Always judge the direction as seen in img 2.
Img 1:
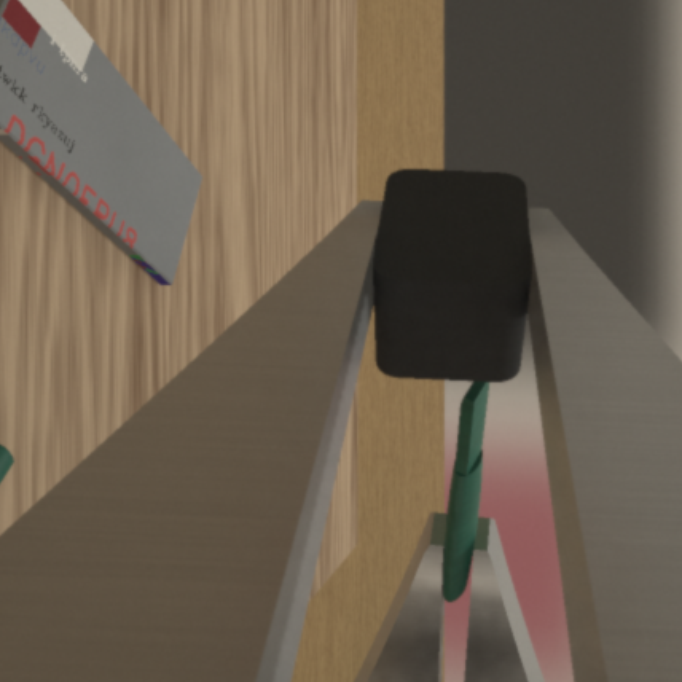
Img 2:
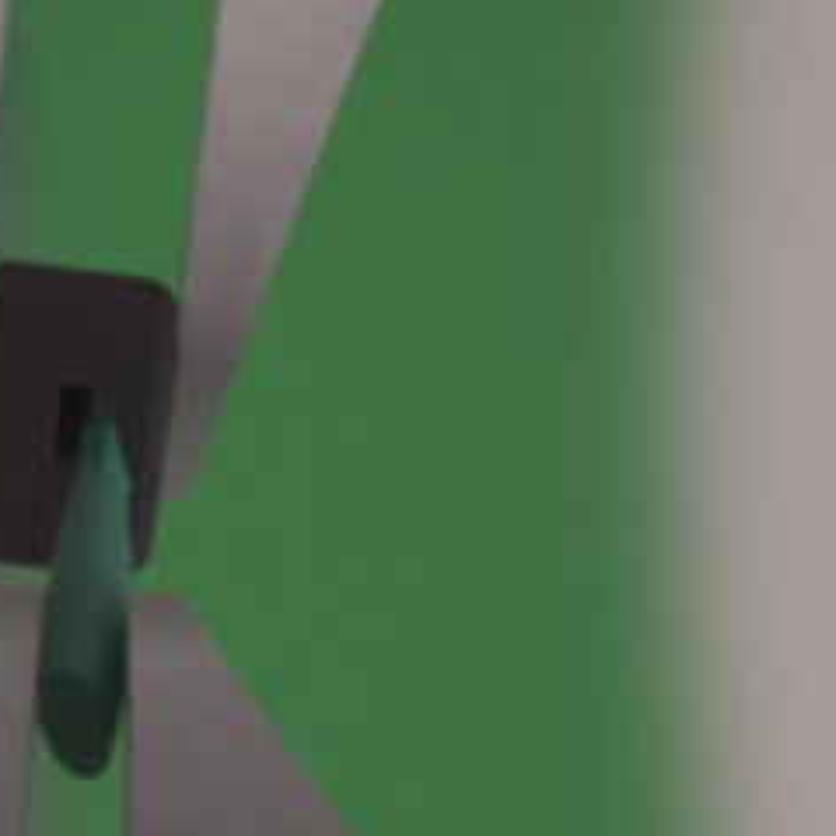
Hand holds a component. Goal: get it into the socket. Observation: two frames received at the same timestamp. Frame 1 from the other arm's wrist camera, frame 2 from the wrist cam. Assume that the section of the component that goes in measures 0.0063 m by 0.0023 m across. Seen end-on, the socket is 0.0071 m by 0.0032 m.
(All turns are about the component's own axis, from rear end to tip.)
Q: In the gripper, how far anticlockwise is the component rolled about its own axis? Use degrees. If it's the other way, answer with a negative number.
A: 20
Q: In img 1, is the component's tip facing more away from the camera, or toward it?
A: toward
